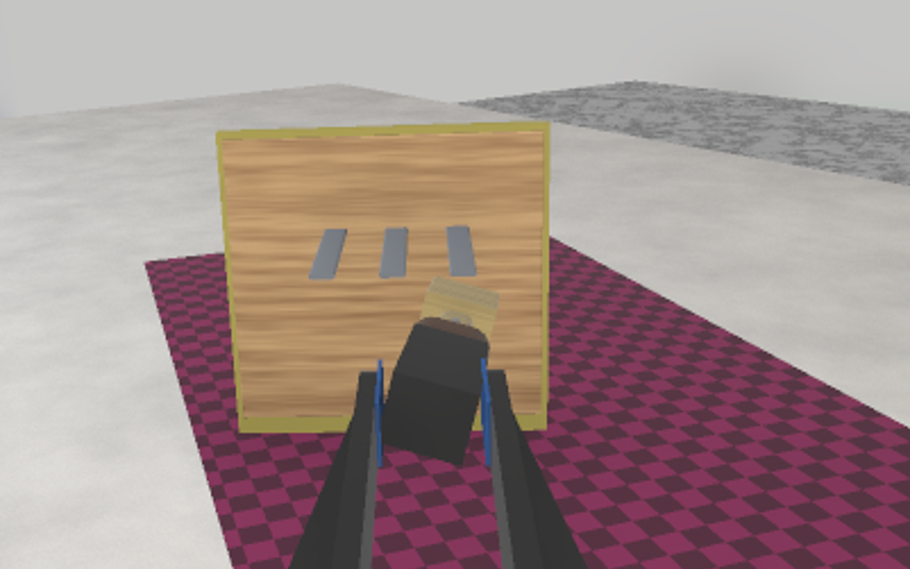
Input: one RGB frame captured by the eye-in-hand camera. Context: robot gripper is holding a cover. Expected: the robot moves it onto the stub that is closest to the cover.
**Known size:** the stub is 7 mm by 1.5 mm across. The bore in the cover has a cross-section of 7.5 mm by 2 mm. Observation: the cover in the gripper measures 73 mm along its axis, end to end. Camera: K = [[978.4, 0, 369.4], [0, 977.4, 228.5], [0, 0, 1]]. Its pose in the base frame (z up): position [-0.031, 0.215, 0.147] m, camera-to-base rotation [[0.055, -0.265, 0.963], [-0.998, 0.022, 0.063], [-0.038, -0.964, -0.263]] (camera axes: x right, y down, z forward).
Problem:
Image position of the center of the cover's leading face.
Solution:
(461, 304)
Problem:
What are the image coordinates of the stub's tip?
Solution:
(463, 273)
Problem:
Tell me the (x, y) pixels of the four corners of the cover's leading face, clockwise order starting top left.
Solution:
(433, 275), (500, 292), (489, 334), (423, 316)
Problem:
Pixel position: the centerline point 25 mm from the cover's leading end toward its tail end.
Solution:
(452, 335)
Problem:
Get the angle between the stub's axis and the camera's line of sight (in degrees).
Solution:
18.1 deg
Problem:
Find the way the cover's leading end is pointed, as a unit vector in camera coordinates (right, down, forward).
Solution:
[0.17, -0.18, 0.97]
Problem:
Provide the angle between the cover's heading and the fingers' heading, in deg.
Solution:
11.9 deg
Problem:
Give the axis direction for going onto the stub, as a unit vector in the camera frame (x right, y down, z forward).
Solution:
[0.05, -0.26, 0.96]
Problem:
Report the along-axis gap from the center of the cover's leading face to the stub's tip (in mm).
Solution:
22.3 mm
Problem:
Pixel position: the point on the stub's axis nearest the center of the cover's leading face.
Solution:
(467, 302)
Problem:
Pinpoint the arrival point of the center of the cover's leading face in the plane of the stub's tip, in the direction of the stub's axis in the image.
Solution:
(458, 275)
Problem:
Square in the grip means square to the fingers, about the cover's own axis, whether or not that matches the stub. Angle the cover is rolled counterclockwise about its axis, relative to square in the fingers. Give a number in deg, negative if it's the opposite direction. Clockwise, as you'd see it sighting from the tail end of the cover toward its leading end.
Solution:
-15.0
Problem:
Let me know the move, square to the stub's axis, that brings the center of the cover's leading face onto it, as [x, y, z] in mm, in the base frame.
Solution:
[0.0, -1.4, 0.5]
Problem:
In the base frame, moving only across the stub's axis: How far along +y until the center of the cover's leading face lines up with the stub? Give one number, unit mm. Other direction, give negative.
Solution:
-1.4
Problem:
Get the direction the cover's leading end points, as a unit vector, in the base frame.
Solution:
[0.99, -0.11, -0.08]
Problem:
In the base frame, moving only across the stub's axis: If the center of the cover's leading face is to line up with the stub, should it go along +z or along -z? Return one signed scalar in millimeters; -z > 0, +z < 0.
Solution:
-0.5
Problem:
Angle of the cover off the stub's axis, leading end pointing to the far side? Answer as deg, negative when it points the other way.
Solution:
5.5
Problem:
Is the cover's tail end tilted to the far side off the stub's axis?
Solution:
no
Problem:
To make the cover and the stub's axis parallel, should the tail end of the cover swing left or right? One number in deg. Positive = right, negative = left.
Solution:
6.0
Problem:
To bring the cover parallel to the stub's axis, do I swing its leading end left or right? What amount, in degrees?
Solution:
left, 6.0 deg
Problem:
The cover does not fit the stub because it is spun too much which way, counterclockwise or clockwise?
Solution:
clockwise
